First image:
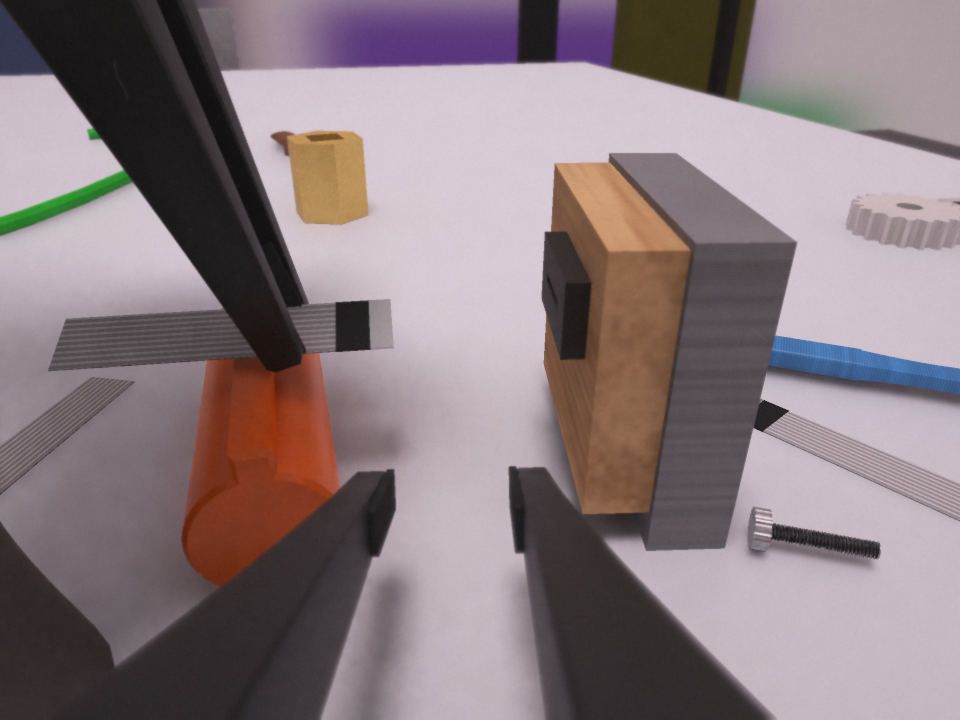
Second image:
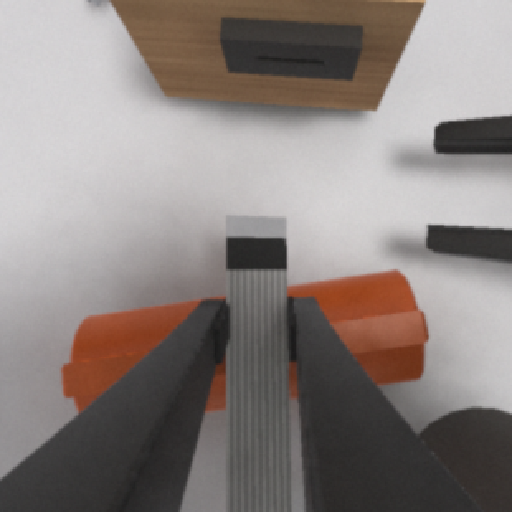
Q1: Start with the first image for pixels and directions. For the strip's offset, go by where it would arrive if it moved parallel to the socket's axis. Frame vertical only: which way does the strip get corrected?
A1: Toward the top
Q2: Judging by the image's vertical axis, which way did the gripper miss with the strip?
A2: Down
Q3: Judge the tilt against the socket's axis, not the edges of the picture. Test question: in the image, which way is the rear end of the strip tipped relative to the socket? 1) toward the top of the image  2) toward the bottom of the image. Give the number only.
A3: 2
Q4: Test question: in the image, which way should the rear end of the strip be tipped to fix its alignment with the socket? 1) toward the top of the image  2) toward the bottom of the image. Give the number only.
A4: 1
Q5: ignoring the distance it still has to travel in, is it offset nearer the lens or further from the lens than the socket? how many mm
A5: further from the lens, 6.9 mm
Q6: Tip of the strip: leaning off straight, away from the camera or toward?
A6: Away
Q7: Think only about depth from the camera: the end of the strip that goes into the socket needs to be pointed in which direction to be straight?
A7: Toward the camera
